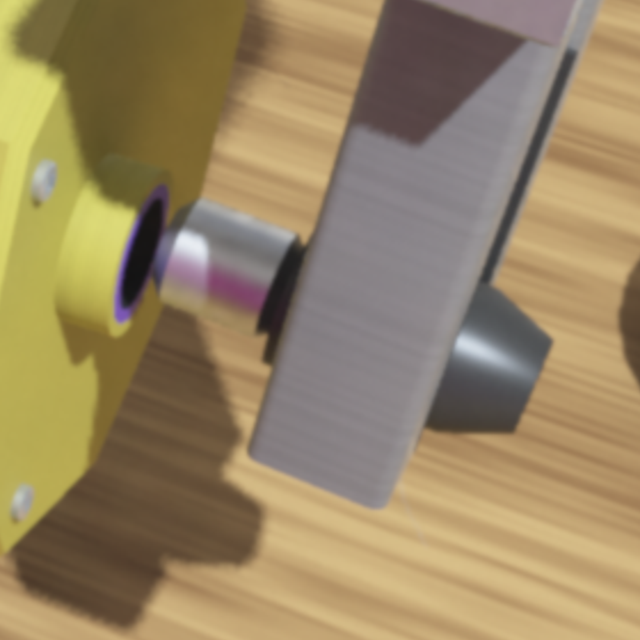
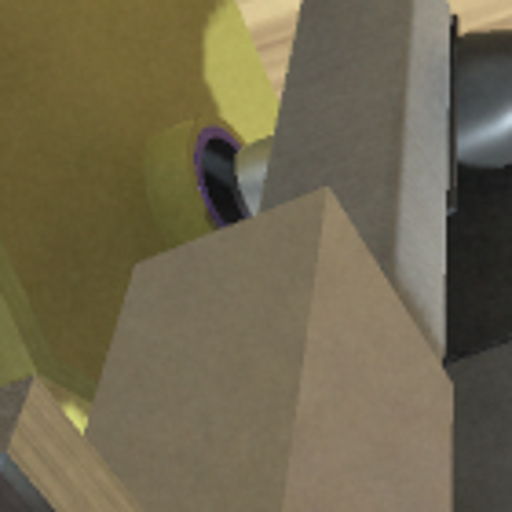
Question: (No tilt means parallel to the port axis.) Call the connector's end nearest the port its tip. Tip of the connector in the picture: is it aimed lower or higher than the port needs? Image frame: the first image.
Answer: higher

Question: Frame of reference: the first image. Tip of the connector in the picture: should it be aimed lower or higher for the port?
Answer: lower

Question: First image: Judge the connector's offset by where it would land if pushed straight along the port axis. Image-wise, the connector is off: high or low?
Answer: High

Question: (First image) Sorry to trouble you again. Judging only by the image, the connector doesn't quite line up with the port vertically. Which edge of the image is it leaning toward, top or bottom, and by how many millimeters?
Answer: Top, 2 mm

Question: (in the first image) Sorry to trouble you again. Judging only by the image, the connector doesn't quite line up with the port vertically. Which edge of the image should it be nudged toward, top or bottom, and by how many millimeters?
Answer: Bottom, 2 mm

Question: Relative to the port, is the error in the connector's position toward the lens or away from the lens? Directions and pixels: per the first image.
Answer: Toward the lens

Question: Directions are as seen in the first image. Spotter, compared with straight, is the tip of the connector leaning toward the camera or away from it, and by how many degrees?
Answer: Toward the camera, 3°

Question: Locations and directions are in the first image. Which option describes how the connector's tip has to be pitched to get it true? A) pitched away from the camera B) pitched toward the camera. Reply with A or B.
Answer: A

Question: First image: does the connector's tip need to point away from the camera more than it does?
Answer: yes
